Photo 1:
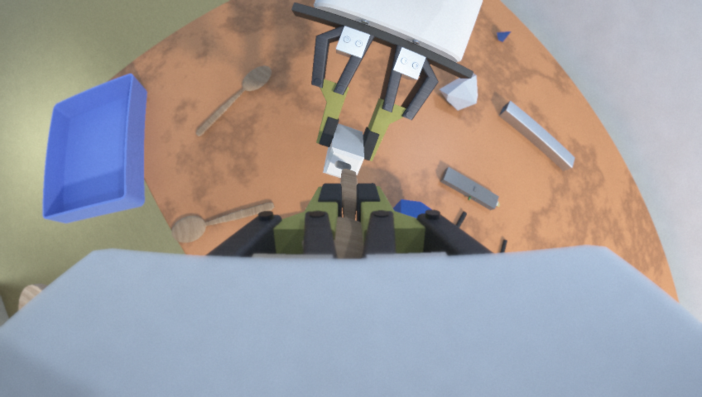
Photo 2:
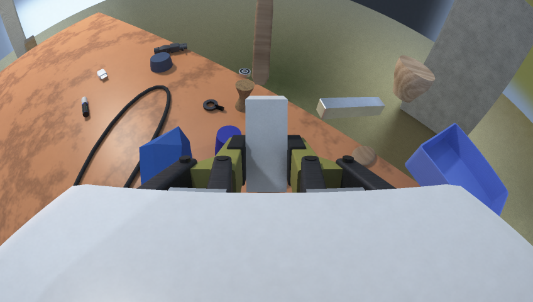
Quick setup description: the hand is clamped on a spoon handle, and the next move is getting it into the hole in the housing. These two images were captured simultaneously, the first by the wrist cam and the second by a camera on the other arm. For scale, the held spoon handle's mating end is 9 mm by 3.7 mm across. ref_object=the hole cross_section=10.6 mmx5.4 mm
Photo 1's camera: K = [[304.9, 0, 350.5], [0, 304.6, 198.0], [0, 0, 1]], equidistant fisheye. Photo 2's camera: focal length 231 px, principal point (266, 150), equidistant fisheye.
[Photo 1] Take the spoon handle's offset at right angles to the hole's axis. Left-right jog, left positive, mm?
4 mm
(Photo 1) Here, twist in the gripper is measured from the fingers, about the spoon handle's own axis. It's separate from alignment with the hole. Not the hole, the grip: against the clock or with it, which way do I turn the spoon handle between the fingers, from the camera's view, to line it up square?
against
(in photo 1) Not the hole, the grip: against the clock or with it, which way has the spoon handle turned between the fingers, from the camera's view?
with
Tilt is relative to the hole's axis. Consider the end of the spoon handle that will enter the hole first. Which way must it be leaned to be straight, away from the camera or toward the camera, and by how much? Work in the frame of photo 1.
Toward the camera, 14°
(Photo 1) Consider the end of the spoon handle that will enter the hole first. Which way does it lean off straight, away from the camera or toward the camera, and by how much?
Away from the camera, 14°
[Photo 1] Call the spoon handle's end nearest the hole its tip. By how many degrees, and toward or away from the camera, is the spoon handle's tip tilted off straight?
14 degrees, away from the camera.
